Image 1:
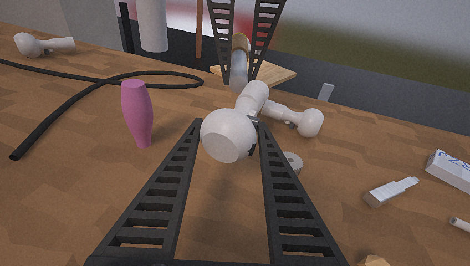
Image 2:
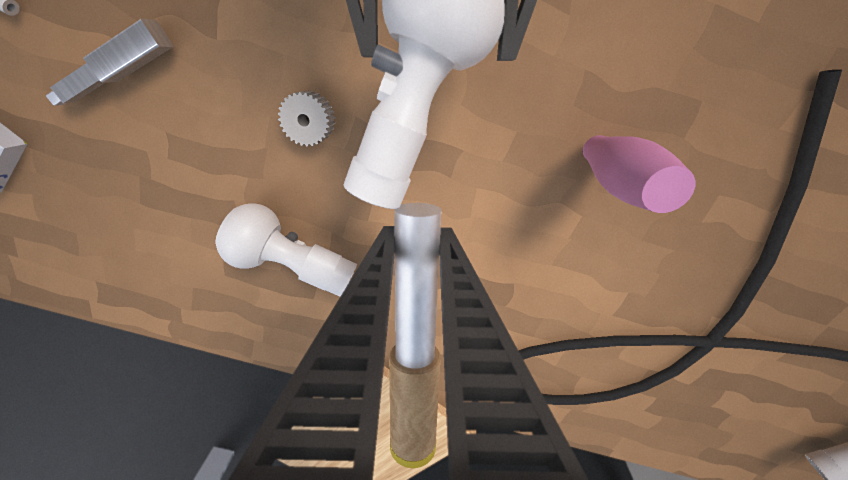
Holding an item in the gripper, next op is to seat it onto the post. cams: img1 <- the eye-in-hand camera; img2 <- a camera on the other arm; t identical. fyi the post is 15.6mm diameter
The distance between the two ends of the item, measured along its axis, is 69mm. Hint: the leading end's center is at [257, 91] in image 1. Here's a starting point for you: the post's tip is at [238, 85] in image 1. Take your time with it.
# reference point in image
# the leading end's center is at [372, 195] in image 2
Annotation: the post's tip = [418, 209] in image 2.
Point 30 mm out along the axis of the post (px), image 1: [238, 105]
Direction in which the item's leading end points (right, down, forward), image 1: [0.40, -0.62, 0.68]
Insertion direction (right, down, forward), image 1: [0.03, -0.66, 0.75]
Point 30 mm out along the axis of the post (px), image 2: [420, 114]
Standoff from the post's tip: 3.8 mm
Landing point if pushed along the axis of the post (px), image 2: [372, 206]
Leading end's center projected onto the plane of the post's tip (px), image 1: [257, 88]
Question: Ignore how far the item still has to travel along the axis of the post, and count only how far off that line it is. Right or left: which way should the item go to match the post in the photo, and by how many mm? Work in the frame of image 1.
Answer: Left, 14.8 mm
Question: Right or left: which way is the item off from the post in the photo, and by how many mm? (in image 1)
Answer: Right, 14.8 mm
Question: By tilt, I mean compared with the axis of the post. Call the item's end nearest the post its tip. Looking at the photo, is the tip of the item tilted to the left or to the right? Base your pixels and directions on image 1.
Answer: To the right.
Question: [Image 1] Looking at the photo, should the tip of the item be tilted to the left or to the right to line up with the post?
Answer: To the left.
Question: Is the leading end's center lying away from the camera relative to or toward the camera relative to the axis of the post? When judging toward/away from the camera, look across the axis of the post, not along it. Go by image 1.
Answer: Away
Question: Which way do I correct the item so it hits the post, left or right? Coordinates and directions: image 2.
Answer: right
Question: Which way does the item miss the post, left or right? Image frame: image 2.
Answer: left
